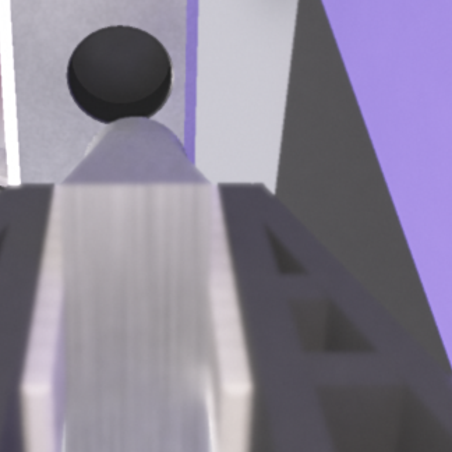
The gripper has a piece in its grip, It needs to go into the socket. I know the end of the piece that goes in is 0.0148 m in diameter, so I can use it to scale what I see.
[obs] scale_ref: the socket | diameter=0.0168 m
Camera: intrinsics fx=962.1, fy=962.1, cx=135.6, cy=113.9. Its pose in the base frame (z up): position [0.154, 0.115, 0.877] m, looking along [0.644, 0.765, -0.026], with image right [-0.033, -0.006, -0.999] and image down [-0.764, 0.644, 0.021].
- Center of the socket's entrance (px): (120,76)
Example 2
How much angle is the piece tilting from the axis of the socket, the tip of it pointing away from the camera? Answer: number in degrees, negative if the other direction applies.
12
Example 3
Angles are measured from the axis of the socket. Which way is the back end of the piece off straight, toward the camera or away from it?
Toward the camera, by 12°.
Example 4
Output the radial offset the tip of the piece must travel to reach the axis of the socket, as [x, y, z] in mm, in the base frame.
[1.9, -3.6, 2.4]
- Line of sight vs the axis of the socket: 21 deg
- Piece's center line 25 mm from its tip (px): (136,222)
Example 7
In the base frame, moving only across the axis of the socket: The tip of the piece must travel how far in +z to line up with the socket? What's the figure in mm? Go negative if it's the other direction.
2.4
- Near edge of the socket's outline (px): (121,27)
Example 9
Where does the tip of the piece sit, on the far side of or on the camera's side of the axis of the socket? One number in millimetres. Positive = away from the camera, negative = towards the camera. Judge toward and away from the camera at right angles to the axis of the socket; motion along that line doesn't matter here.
4.0
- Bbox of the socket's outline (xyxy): [68, 27, 171, 123]
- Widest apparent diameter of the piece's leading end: 100 px
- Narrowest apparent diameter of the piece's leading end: 96 px
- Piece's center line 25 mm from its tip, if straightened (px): (136,264)
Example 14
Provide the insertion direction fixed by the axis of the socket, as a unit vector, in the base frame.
[0.89, 0.45, -0.03]
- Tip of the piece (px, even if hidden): (135,167)
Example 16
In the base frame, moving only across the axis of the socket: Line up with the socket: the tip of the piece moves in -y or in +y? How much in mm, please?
3.6 mm -y
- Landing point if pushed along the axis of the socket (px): (135,99)
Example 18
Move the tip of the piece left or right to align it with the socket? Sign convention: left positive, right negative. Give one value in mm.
2.5
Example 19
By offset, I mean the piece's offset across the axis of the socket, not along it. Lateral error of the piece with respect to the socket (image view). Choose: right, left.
Right
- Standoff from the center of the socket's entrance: 24.8 mm
